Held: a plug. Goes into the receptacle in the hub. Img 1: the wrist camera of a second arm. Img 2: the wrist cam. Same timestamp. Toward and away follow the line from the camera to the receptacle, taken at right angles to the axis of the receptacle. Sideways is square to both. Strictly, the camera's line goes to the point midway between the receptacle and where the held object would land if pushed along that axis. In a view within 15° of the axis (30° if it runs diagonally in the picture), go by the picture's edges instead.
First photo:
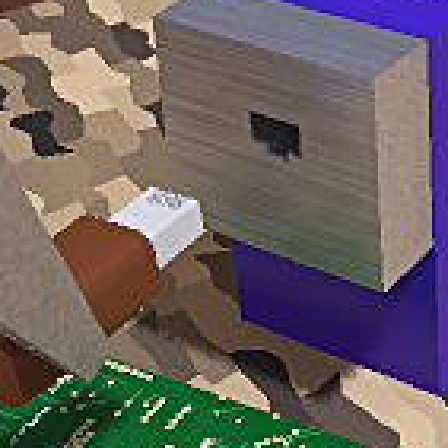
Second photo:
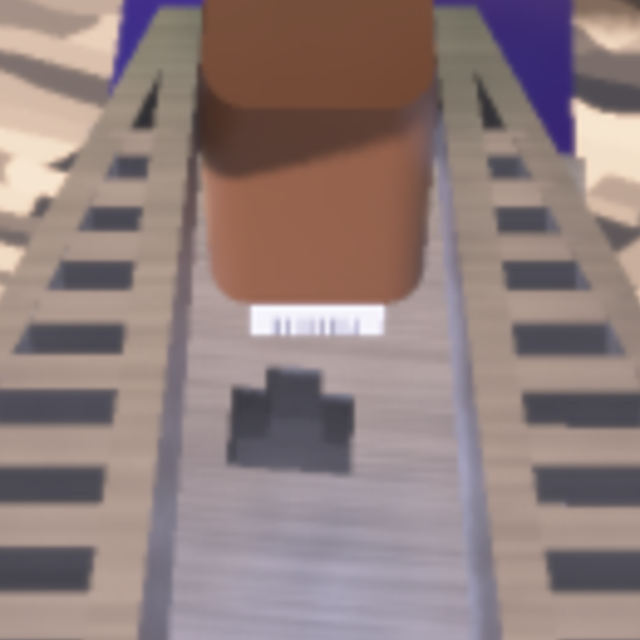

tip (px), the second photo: [316, 298]
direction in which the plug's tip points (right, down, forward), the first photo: [0.51, -0.42, 0.75]
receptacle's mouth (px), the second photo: [291, 430]
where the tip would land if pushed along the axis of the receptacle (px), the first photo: [266, 144]
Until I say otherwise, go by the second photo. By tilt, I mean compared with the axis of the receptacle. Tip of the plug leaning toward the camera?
Yes
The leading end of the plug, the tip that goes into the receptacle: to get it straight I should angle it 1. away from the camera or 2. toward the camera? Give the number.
1
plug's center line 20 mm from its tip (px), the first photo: [102, 269]
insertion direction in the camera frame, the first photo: [0.51, -0.37, 0.78]
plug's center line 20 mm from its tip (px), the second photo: [317, 195]
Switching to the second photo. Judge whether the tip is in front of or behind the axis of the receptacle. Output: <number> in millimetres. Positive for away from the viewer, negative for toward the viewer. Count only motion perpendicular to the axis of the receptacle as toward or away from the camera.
3
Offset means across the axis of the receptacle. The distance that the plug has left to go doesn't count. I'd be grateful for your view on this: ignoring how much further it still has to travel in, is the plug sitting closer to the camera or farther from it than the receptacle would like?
farther
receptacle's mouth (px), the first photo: [275, 134]
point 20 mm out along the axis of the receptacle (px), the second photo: [288, 356]
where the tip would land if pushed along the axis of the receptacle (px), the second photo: [317, 399]
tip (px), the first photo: [178, 208]
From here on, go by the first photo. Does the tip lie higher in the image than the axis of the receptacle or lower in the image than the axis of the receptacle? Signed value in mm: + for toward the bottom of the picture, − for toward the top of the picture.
1
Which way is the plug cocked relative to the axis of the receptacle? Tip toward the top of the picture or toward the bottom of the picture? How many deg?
2 degrees up
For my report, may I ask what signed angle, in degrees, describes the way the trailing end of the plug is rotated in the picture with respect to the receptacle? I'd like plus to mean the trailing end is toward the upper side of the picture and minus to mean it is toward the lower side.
-2°
